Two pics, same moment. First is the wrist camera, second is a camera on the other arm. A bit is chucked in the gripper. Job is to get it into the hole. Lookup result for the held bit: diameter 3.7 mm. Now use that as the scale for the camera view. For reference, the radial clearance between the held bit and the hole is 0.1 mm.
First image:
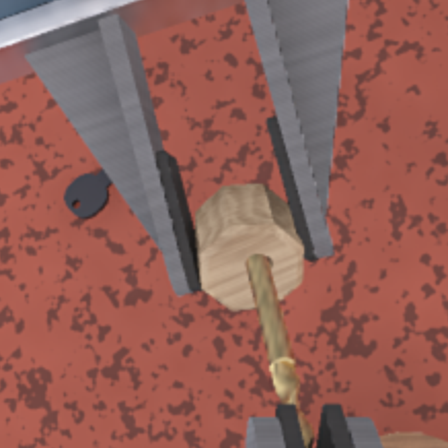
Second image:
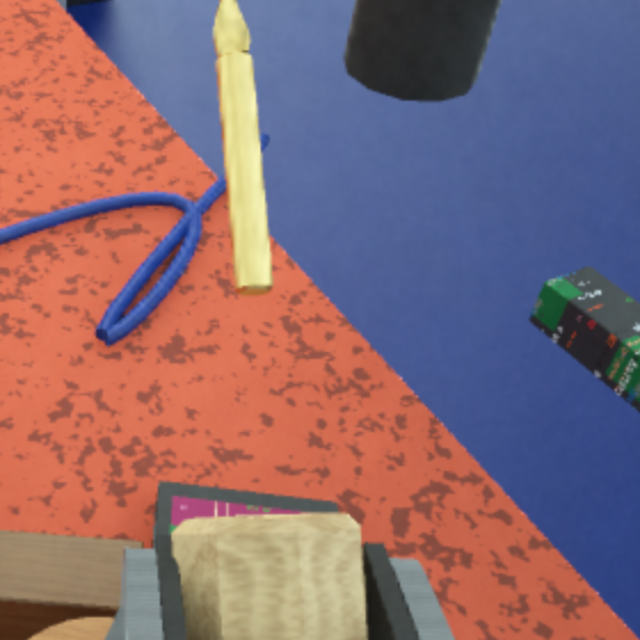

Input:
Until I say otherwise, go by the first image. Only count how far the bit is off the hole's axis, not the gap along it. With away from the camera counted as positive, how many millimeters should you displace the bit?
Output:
16.2 mm

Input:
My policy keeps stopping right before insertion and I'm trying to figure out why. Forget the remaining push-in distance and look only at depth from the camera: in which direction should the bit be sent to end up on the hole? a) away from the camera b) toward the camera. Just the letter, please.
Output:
a

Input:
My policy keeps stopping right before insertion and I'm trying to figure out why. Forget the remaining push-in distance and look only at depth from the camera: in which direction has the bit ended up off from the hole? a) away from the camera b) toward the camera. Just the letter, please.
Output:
b

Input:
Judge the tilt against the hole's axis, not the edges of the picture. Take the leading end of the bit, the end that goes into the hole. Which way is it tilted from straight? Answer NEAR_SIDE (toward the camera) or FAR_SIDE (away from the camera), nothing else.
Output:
NEAR_SIDE

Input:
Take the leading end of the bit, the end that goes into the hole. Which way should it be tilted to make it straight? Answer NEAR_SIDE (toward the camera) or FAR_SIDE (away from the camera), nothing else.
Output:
FAR_SIDE

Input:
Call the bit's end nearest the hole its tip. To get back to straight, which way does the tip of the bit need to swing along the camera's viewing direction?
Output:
Away from the camera

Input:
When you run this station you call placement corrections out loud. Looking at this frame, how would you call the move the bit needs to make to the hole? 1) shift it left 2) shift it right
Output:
2
